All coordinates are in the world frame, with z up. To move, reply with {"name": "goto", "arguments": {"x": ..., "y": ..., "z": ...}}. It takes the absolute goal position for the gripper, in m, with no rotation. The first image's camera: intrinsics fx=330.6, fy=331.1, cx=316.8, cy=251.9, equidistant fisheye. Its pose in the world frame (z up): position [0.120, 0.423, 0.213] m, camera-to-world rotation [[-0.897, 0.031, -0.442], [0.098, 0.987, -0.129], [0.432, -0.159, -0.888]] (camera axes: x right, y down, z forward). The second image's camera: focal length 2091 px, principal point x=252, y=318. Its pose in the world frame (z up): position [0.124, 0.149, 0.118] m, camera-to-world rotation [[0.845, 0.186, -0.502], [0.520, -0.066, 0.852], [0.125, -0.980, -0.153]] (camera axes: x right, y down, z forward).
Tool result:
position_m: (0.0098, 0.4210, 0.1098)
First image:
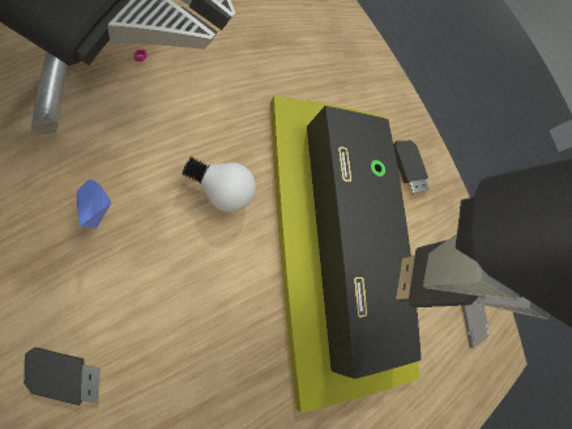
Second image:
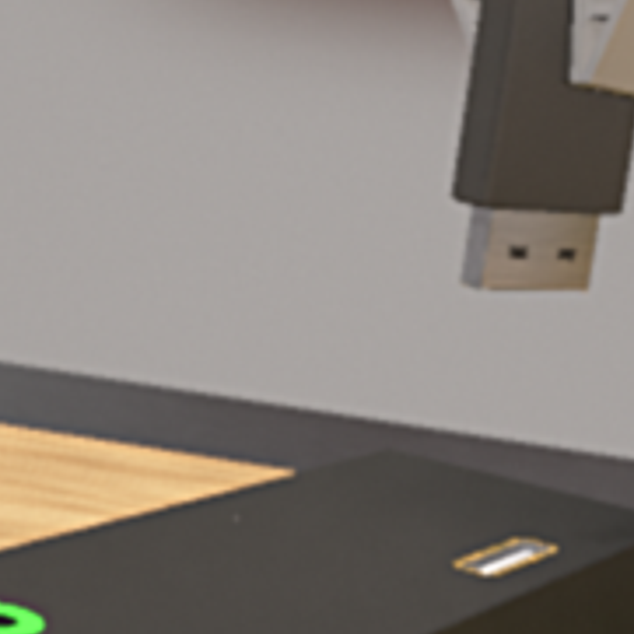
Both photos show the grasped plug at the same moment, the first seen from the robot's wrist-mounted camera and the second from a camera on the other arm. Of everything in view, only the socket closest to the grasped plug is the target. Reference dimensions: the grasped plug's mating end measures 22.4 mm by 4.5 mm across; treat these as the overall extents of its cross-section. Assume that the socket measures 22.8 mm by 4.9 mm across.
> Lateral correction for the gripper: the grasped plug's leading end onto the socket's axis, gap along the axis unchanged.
{"name": "goto", "arguments": {"x": 0.0101, "y": 0.4281, "z": 0.1098}}
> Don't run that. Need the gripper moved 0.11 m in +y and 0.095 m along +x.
{"name": "goto", "arguments": {"x": 0.1048, "y": 0.5310, "z": 0.1098}}
